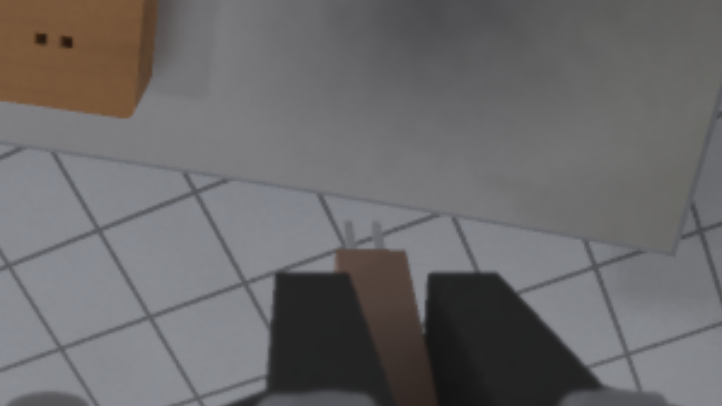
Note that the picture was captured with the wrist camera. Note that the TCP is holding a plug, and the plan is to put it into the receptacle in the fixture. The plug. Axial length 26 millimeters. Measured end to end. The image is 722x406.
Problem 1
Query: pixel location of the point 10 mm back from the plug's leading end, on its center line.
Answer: (374, 296)

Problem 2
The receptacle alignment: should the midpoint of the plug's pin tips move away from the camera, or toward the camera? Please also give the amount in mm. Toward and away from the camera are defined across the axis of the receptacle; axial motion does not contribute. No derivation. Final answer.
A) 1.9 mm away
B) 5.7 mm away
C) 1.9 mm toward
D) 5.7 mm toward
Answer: C

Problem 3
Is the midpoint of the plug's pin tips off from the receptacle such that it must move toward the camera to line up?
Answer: yes

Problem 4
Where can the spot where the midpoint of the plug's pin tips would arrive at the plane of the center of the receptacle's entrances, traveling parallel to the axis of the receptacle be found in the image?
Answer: (366, 180)

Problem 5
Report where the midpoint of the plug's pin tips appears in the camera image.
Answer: (361, 224)

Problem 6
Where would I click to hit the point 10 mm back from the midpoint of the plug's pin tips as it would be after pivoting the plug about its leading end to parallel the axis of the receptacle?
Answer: (355, 281)

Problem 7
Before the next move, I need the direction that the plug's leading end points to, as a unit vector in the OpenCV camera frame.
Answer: [0.00, -0.65, 0.76]

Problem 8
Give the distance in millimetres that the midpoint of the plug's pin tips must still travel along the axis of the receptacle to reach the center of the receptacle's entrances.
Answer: 9.0 mm

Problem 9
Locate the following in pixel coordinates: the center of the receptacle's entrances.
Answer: (53, 41)

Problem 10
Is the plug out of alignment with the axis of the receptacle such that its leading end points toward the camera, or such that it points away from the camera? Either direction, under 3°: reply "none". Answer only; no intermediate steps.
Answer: toward

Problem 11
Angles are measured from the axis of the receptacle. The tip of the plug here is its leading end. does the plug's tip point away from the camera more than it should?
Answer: no

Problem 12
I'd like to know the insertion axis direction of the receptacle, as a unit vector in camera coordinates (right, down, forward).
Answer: [0.17, -0.53, 0.83]

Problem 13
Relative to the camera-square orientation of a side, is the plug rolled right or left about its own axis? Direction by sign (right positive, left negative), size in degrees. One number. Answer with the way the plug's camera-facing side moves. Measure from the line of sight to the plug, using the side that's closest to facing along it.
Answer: 13

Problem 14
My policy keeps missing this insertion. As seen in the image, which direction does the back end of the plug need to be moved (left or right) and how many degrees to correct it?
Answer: Left, 12 degrees

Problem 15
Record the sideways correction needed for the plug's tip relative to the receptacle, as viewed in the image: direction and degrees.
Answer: Right, 12°
